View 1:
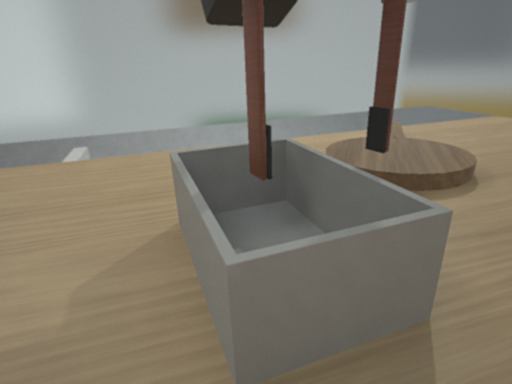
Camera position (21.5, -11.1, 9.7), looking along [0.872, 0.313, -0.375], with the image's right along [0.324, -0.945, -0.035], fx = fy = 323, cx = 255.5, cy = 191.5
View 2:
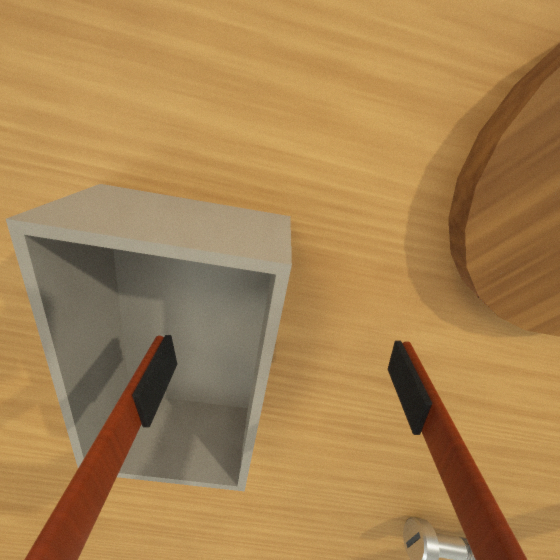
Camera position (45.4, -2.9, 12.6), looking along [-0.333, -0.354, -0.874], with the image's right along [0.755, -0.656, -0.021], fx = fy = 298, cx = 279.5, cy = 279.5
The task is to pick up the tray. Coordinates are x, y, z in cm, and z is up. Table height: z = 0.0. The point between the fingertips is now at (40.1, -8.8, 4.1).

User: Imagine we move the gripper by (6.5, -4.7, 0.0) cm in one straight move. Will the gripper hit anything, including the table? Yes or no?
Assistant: Yes

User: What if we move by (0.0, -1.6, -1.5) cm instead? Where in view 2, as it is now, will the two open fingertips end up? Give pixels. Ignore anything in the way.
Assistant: (214, 346) and (399, 350)

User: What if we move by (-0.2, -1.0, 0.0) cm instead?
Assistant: (192, 366) and (400, 371)

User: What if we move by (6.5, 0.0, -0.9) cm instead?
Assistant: (307, 235) and (553, 240)

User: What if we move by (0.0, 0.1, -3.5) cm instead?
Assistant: (196, 297) and (366, 301)

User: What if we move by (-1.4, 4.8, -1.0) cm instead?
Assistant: (56, 273) and (279, 278)
